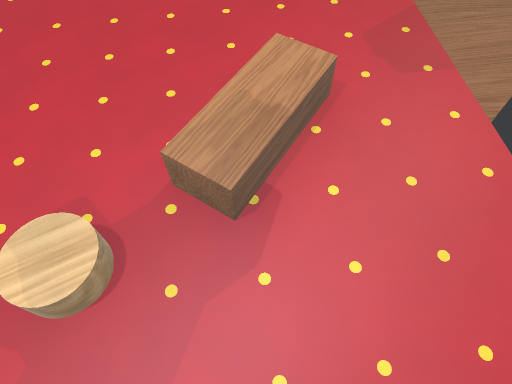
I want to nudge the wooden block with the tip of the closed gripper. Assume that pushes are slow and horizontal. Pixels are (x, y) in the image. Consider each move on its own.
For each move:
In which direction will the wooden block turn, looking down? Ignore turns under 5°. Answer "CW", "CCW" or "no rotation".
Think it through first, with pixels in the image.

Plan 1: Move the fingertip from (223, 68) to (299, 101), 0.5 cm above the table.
Center of mass: (257, 118)
Looking along the push, its line passes 4.4 cm left of the center of mass.
Pushing on the left turns it clockwise.
Answer: CW

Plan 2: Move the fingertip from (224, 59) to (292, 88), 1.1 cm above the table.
Center of mass: (257, 118)
Looking along the push, its line passes 4.8 cm left of the center of mass.
Pushing on the left turns it clockwise.
Answer: CW

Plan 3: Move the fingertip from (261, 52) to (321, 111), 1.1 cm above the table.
Center of mass: (257, 118)
Looking along the push, its line passes 4.8 cm left of the center of mass.
Pushing on the left turns it clockwise.
Answer: CW
